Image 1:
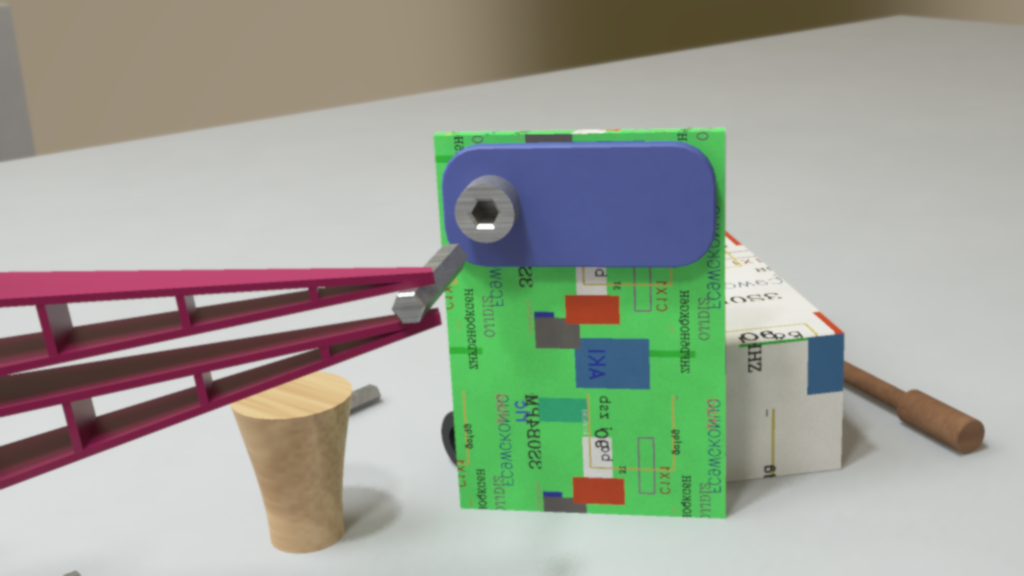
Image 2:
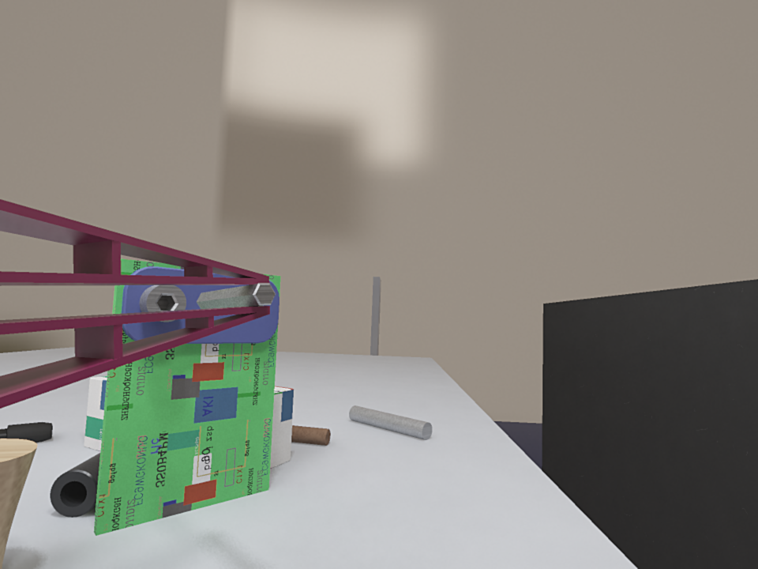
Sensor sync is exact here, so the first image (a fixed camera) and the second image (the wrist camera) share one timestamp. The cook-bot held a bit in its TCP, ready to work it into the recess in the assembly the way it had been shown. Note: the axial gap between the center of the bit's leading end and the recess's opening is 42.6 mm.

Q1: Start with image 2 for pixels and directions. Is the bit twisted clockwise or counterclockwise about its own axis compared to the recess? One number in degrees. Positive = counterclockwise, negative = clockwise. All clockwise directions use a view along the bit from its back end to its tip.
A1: +5

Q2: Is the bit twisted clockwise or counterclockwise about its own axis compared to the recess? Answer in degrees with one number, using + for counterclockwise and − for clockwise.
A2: +5

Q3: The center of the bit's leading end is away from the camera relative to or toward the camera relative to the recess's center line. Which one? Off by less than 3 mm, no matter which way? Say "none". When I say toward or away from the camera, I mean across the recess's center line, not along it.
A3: none

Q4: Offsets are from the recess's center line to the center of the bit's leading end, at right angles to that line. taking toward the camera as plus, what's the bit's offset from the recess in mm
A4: -0.7 mm

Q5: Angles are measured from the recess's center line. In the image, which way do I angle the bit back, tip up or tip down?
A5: Tip up
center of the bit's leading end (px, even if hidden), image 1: (453, 256)
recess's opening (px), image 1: (484, 213)
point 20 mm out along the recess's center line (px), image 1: (469, 233)
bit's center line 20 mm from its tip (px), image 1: (434, 278)
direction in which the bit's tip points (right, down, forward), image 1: [0.18, -0.27, 0.95]
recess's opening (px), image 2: (166, 303)
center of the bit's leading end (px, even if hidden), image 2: (206, 301)
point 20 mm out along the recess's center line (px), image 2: (182, 302)
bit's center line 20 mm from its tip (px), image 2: (229, 298)
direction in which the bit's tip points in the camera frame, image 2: [-0.69, 0.08, 0.72]
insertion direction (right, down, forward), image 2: [-0.69, 0.03, 0.73]
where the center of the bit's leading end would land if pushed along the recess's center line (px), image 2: (168, 302)
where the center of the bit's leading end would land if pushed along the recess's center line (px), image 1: (486, 212)

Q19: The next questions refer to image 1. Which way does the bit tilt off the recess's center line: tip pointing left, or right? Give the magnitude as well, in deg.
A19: 0 degrees
